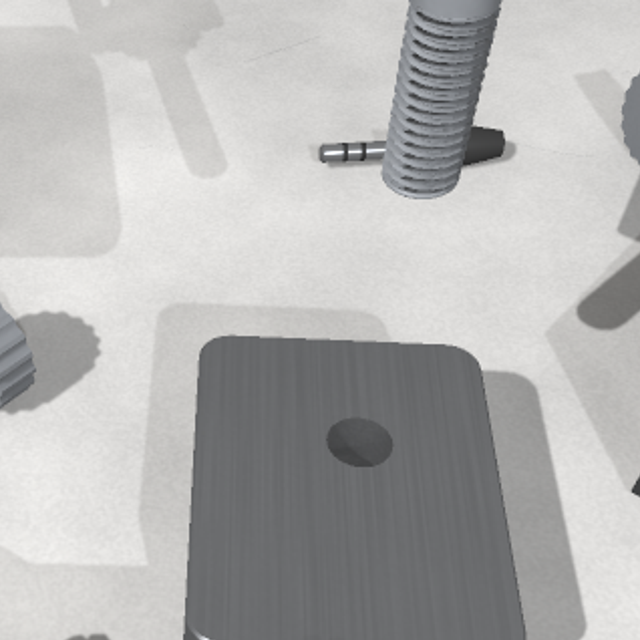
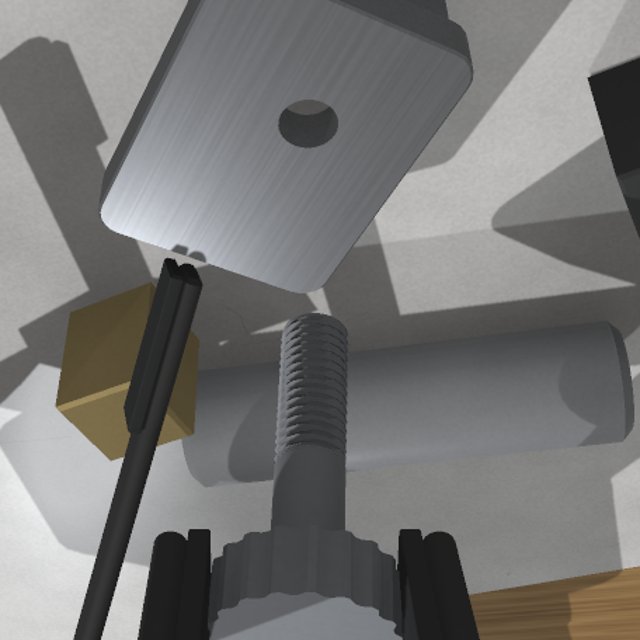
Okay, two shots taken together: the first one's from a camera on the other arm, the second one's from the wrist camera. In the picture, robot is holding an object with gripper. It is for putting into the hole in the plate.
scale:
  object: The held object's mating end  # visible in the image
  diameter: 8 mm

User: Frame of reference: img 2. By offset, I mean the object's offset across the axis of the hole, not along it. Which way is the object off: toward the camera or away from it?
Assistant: Toward the camera, 1 mm.
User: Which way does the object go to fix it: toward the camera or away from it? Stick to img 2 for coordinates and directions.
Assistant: Away from the camera, 1 mm.
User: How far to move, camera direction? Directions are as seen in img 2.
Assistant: 1 mm away from the camera.
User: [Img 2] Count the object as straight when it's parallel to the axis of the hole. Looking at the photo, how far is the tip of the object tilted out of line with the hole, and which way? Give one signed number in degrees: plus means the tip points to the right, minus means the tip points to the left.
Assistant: 2.9°
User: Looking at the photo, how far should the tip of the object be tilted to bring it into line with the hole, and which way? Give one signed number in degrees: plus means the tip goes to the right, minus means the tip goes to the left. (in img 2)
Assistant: -2.9°
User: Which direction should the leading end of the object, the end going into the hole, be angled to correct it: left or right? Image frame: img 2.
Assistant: left
